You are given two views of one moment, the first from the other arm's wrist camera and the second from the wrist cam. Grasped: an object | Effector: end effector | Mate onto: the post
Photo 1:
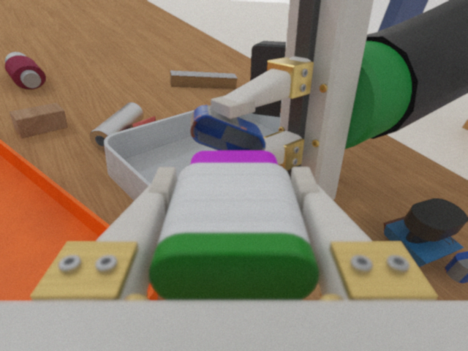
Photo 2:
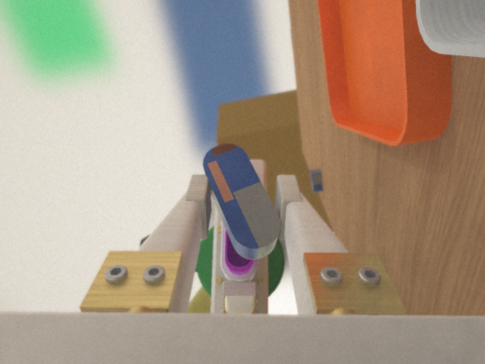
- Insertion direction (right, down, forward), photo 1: [0.00, 0.50, -0.87]
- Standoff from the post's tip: 26.9 mm
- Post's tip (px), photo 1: x=233, y=164
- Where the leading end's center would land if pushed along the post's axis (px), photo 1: x=228, y=164
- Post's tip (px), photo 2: x=239, y=230
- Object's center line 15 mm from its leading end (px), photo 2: x=240, y=192
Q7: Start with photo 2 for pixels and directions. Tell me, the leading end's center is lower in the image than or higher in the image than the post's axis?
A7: Higher
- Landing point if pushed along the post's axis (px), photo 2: x=240, y=224
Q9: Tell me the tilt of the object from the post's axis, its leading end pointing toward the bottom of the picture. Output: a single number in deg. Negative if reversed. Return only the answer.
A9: 6
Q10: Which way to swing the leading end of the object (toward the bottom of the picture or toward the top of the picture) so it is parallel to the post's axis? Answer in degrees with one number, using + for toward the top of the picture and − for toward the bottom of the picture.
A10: 6
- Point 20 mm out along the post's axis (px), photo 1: x=233, y=144
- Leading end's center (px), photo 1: x=229, y=139
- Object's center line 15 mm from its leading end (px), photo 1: x=226, y=128
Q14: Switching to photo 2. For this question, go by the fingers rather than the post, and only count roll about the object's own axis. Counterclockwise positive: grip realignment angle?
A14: -24°
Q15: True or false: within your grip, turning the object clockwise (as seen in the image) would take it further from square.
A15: False
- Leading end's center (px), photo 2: x=240, y=209
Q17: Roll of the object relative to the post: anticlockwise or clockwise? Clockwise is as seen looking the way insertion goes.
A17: Anticlockwise
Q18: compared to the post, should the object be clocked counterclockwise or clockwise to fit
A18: clockwise
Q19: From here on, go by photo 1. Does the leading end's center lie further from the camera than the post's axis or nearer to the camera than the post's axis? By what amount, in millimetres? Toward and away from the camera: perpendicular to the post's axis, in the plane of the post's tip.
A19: Further, 0.3 mm
